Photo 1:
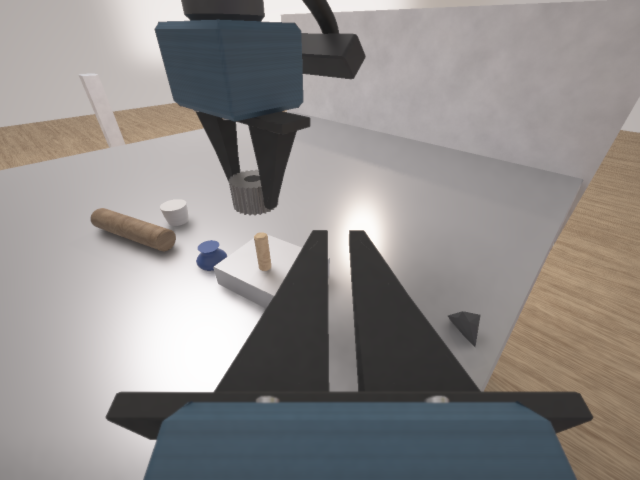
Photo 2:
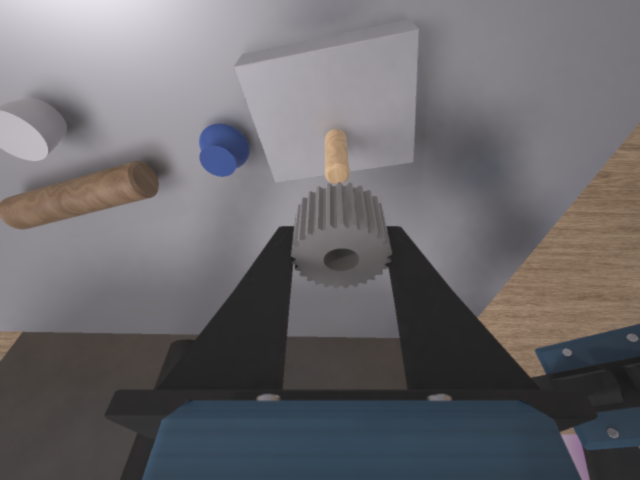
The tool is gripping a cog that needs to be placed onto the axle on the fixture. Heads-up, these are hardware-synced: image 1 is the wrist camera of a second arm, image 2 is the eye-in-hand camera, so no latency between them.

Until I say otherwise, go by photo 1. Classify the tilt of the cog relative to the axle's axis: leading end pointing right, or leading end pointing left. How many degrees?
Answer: 0 degrees
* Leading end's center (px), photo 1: (256, 204)
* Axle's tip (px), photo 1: (260, 235)
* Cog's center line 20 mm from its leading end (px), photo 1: (253, 182)
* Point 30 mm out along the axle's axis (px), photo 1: (256, 205)
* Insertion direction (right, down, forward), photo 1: [-0.01, 0.82, 0.58]
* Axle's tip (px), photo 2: (337, 175)
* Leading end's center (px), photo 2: (339, 217)
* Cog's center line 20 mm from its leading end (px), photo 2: (341, 253)
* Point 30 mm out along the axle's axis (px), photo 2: (339, 216)
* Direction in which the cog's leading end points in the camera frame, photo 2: [0.00, -0.72, 0.70]
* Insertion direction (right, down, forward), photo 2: [0.00, -0.72, 0.70]
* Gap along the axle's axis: 31.5 mm
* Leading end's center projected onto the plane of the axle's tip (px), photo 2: (337, 175)
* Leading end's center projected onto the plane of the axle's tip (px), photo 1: (260, 235)
